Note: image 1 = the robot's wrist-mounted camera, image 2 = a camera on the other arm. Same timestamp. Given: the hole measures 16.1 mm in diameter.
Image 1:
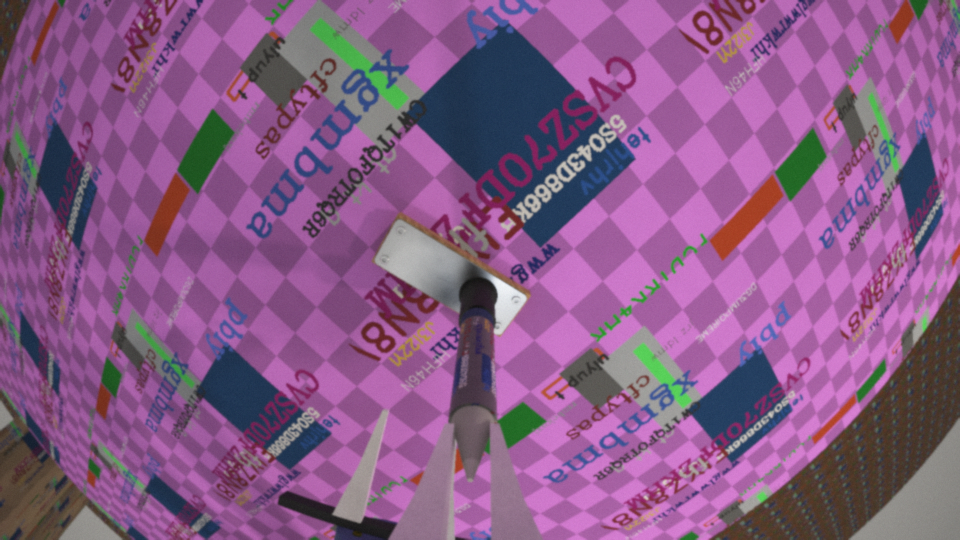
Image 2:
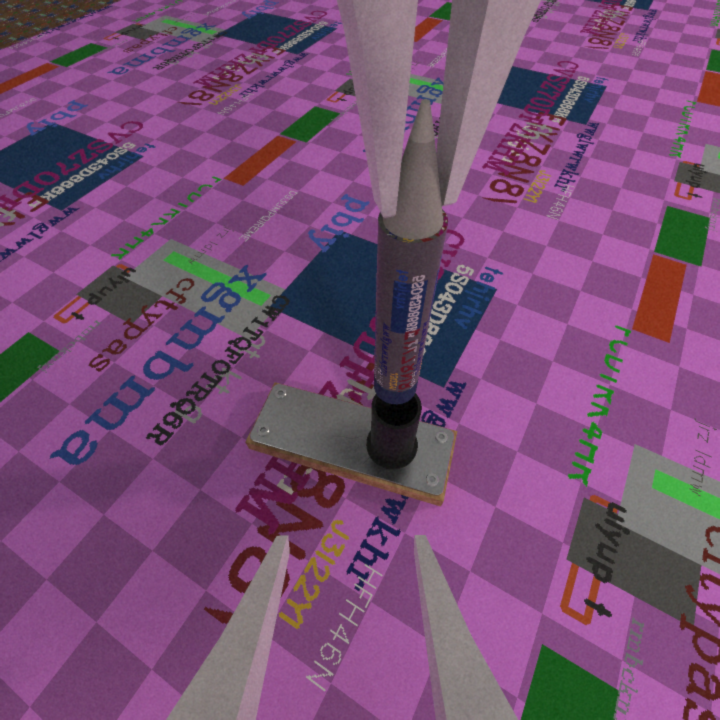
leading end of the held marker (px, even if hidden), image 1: (477, 321)
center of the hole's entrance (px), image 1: (477, 322)
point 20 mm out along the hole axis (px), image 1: (476, 341)
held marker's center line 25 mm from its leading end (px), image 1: (476, 347)
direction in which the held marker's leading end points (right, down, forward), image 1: [0.01, -0.31, 0.95]
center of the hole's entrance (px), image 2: (396, 406)
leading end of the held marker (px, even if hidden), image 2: (395, 386)
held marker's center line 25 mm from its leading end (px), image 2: (399, 346)
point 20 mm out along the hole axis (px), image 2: (400, 378)
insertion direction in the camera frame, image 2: [0.01, 0.56, 0.83]
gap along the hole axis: 7.8 mm
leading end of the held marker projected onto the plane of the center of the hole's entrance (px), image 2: (393, 397)
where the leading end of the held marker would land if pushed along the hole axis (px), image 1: (477, 315)
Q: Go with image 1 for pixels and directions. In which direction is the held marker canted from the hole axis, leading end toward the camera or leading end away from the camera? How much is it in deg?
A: 0°
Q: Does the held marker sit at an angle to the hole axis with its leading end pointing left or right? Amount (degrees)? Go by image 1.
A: 0°
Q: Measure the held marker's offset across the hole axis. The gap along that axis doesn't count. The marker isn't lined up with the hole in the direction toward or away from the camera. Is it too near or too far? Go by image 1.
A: Too near
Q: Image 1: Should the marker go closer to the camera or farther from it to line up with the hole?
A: Farther
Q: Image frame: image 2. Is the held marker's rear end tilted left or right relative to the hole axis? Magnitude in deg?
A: 0°
